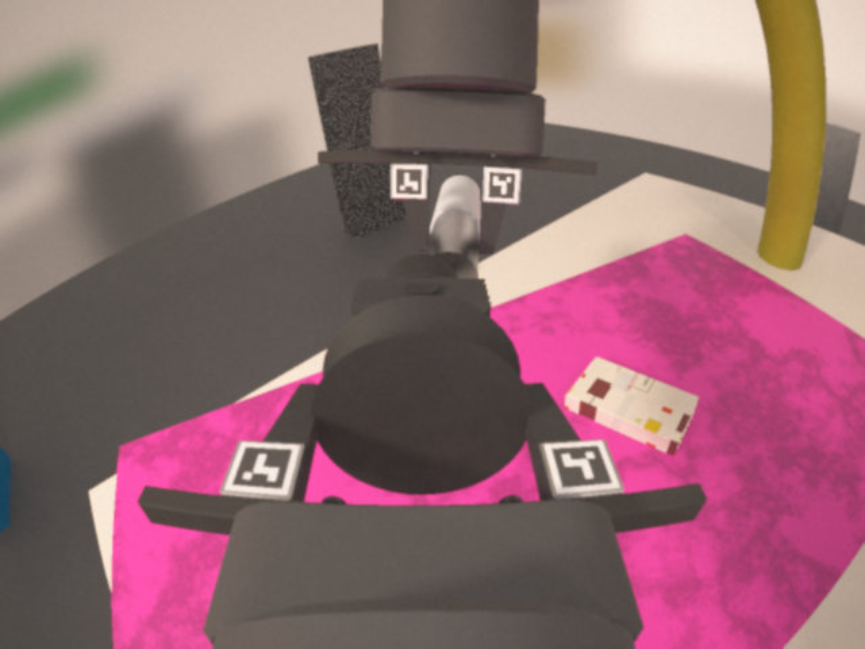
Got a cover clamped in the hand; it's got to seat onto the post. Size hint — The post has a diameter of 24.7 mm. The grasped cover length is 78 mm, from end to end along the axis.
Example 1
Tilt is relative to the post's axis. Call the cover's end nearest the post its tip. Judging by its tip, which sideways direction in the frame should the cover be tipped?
Right

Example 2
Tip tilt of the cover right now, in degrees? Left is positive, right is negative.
+6.2°

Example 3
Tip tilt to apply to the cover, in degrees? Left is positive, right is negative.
-6.2°

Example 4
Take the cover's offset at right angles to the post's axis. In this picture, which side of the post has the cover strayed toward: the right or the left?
It has strayed toward the left.

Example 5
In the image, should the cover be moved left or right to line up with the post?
Right
